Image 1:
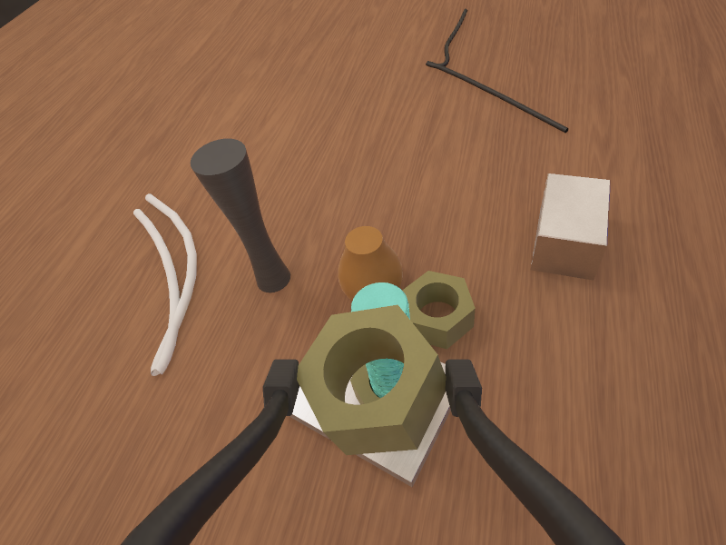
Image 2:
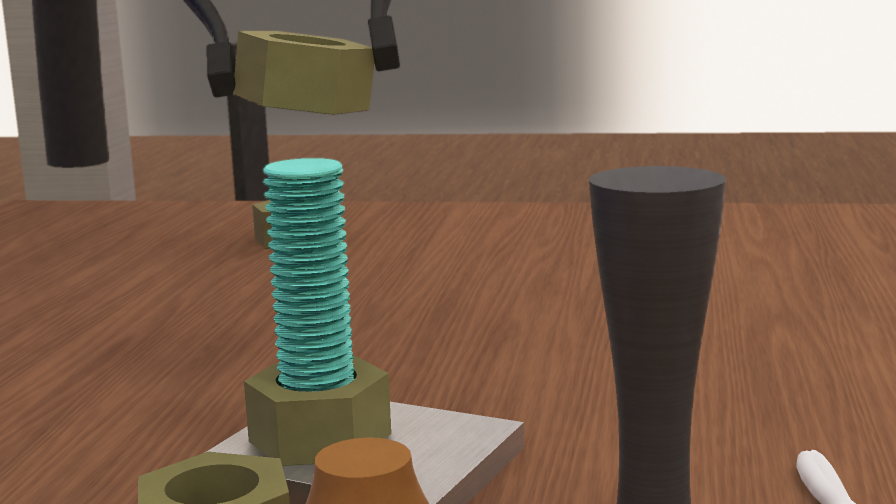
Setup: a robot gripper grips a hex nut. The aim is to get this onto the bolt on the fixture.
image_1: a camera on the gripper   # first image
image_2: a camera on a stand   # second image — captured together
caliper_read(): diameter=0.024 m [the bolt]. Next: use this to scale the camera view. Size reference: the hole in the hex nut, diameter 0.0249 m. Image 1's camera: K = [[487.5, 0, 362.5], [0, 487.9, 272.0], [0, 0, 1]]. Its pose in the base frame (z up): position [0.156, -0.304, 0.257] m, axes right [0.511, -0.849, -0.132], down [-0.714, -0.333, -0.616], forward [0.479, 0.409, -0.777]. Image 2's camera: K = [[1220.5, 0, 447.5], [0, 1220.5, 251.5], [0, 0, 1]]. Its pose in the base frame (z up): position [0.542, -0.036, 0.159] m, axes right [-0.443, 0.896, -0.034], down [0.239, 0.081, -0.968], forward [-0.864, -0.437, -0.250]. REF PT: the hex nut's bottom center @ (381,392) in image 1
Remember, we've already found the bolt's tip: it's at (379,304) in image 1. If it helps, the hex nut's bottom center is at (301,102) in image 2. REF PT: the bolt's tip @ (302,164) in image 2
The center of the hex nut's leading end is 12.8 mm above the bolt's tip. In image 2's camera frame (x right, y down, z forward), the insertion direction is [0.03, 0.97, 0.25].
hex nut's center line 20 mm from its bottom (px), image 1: (363,364)
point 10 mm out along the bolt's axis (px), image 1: (376,289)
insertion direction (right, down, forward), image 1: [0.13, 0.62, 0.78]
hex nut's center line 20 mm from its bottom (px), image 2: (307,41)
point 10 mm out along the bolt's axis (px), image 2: (300,131)
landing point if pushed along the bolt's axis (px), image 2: (303,141)
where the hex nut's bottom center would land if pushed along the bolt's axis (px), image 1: (384,408)
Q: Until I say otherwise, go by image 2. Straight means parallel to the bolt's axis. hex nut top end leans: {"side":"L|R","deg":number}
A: {"side":"R","deg":9}
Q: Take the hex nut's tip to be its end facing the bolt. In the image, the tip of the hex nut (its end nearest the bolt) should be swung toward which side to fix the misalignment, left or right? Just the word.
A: right
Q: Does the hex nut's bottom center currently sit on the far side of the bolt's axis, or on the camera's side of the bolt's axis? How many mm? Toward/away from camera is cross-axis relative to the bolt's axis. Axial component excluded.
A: far side, 43.8 mm
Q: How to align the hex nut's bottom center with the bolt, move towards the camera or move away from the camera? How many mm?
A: towards, 43.8 mm
